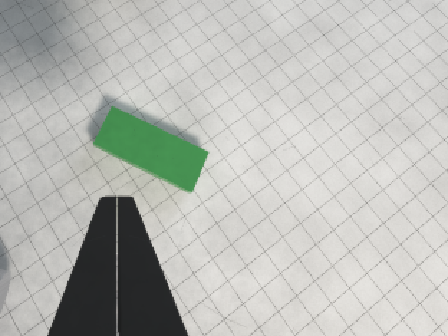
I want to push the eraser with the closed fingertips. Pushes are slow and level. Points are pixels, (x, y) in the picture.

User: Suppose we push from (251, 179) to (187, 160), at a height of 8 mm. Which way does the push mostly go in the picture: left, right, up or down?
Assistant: left

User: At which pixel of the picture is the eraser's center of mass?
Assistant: (149, 149)

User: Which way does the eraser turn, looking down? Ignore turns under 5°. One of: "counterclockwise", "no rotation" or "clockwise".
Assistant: no rotation
